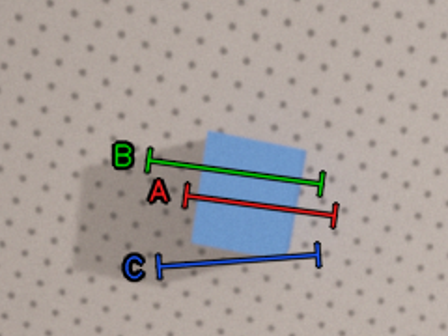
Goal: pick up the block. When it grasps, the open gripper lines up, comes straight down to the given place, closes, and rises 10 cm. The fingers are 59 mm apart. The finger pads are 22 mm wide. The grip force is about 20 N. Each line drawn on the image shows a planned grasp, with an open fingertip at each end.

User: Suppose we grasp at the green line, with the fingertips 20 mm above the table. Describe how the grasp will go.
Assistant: It's held firmly, and lifts cleanly.
